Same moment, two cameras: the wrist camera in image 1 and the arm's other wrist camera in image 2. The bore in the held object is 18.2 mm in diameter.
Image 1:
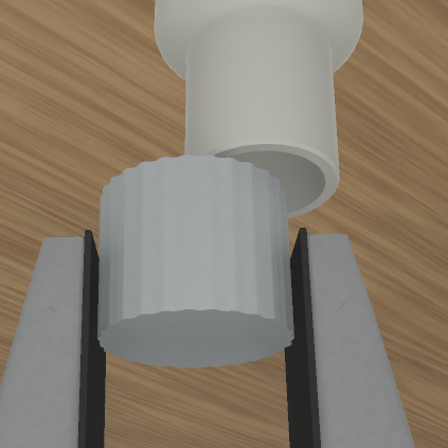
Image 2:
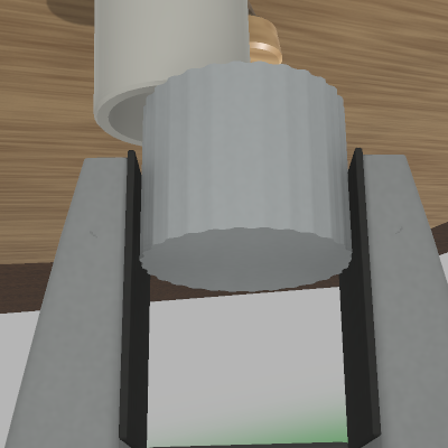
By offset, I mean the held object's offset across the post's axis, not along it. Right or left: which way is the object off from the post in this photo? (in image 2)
It's off to the right.
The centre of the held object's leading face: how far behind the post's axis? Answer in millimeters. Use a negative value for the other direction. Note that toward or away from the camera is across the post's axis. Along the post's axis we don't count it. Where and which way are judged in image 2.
-2.7
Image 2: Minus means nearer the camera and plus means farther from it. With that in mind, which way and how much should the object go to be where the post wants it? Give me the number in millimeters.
+2.7 mm
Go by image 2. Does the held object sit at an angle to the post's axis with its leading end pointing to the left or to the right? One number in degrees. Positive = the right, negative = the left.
1
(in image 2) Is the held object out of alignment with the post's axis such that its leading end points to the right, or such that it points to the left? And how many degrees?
1° right
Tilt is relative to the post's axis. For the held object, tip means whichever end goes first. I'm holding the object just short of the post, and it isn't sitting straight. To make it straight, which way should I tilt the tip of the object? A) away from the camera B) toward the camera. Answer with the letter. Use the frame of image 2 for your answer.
B
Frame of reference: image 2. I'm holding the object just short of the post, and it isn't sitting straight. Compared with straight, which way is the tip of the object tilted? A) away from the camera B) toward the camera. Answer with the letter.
A
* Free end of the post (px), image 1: [261, 186]
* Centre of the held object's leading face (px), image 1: [193, 202]
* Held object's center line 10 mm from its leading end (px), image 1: [194, 282]
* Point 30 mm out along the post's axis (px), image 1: [267, 444]
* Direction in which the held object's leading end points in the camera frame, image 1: [-0.01, -0.95, 0.32]
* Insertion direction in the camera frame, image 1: [0.01, -0.93, 0.36]
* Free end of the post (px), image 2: [173, 119]
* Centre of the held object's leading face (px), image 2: [243, 113]
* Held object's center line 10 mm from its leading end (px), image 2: [245, 198]
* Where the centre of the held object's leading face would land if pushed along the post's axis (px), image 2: [243, 107]
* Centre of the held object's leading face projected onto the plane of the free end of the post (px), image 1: [193, 197]
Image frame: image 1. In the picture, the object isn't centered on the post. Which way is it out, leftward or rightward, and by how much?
Leftward, 7.9 mm
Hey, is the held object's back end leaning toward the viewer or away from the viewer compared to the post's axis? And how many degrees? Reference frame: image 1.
3° away
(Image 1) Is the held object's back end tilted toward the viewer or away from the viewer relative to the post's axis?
Away
